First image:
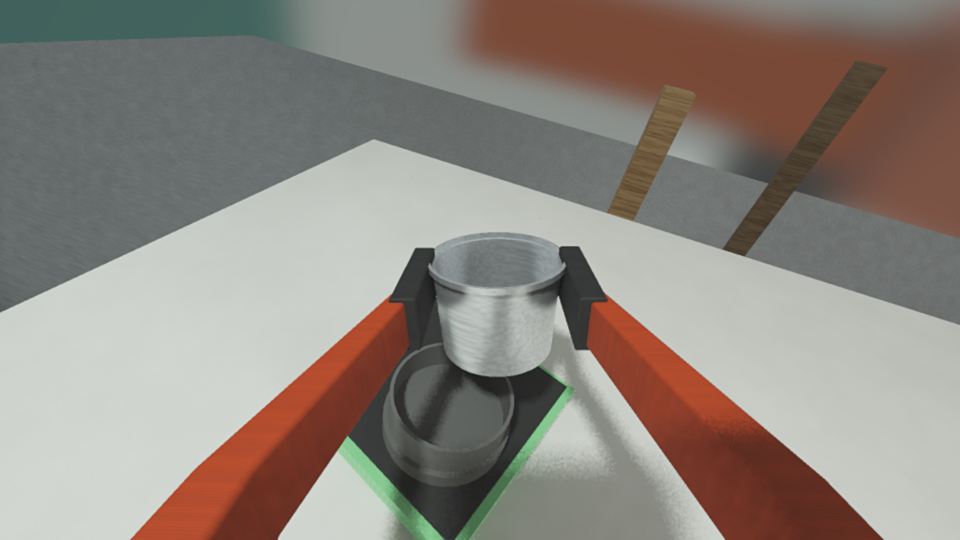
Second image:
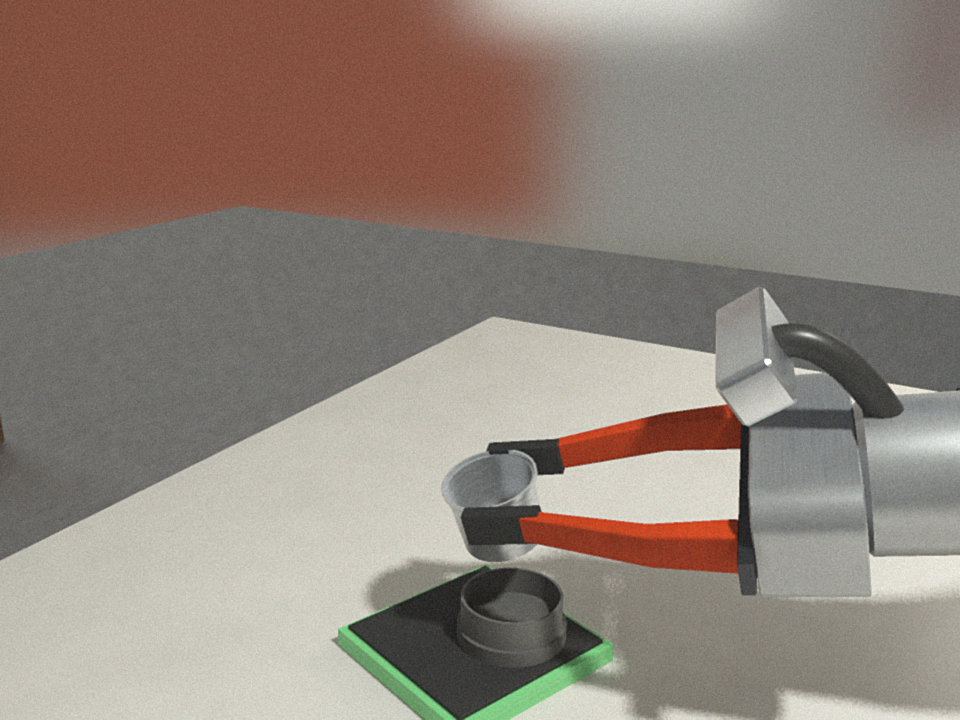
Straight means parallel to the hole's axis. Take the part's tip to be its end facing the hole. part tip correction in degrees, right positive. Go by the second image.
-13
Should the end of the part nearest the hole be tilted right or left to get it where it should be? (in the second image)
left
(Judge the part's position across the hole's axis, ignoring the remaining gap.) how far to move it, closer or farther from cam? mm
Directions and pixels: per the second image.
closer, 13.2 mm
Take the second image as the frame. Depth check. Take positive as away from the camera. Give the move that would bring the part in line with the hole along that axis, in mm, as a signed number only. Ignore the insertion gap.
-13.2
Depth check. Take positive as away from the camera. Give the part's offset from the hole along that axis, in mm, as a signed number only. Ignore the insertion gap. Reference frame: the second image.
+13.2
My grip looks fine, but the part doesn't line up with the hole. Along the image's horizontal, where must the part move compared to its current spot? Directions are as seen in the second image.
To the right of it.
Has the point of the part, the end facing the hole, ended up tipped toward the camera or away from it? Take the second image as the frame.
Away from it
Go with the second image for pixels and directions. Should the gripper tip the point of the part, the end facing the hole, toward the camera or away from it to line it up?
Toward the camera
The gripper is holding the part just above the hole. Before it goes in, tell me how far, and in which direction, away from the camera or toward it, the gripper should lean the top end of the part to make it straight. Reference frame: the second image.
10 degrees, away from the camera
